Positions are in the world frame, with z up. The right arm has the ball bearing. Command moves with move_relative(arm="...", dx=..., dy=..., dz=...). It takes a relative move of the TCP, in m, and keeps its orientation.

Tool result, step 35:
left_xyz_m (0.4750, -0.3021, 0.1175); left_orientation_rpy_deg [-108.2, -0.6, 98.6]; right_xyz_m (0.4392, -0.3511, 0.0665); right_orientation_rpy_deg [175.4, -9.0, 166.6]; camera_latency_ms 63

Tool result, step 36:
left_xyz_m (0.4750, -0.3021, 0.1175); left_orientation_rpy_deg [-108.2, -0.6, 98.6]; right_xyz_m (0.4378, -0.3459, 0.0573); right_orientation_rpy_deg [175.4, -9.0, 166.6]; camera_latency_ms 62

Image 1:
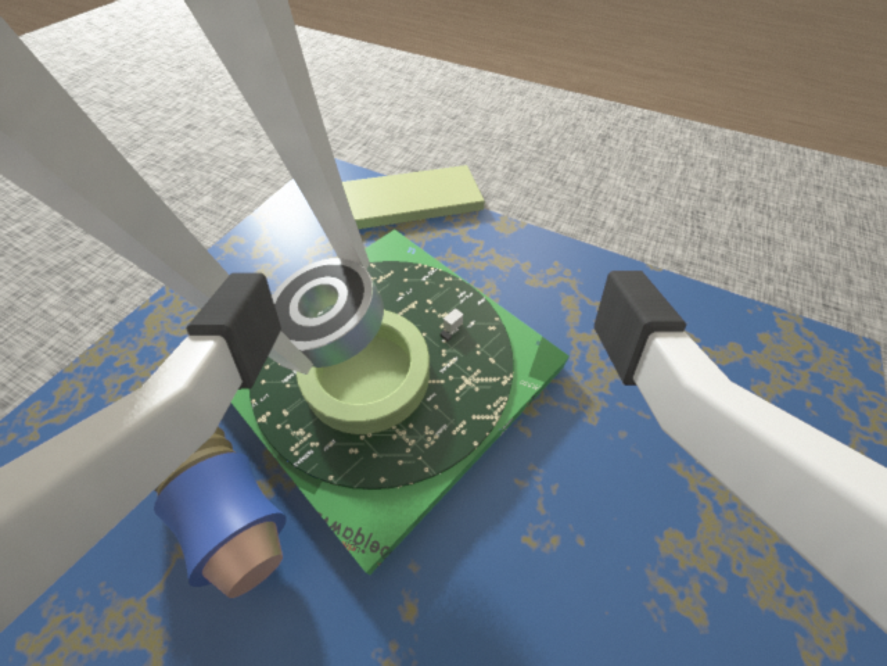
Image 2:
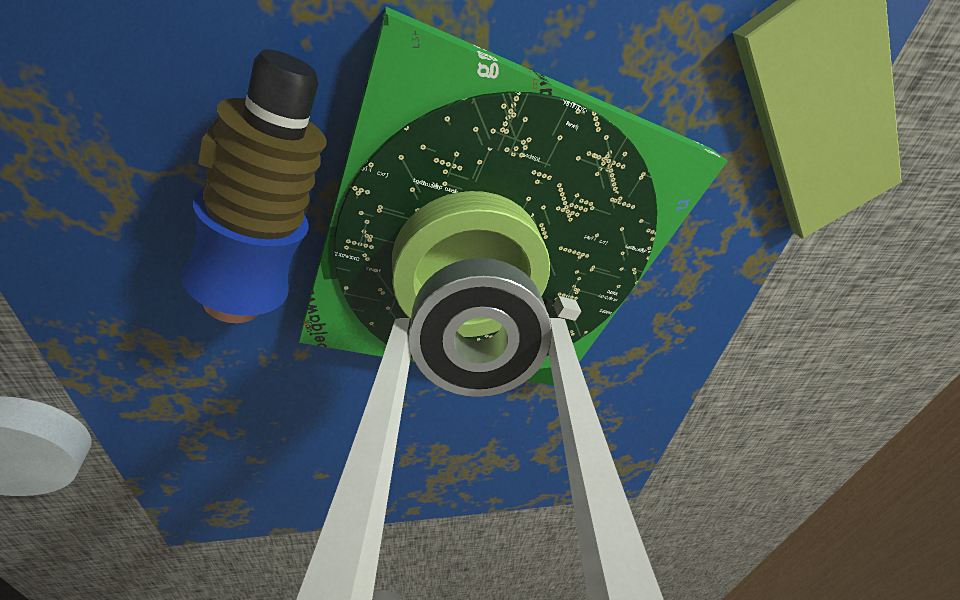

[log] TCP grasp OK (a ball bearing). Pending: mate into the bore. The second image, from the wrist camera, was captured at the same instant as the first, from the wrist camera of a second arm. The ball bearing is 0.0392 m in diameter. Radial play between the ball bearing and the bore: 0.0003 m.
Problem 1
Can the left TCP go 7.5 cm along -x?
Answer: move_relative(arm="left", dx=-0.0750, dy=0.0000, dz=0.0000)
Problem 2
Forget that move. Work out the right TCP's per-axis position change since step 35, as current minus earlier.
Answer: (-0.0014, 0.0052, -0.0092)
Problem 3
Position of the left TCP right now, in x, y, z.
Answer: (0.4750, -0.3021, 0.1175)
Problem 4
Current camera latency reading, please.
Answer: 62 ms
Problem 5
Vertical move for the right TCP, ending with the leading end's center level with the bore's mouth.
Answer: move_relative(arm="right", dx=0.0000, dy=0.0000, dz=-0.0274)
